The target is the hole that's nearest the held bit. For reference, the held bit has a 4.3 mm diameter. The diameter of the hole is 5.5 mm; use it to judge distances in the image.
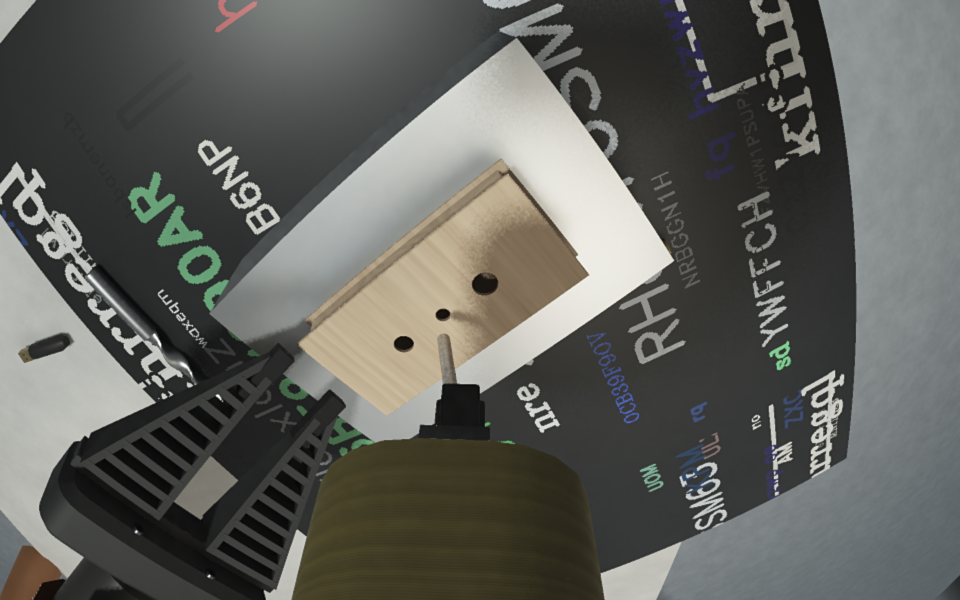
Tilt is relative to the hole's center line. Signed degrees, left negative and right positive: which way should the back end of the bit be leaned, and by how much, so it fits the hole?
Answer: -3°
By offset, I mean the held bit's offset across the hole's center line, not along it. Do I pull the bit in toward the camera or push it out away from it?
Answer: Push it out away from the camera, 3 mm.
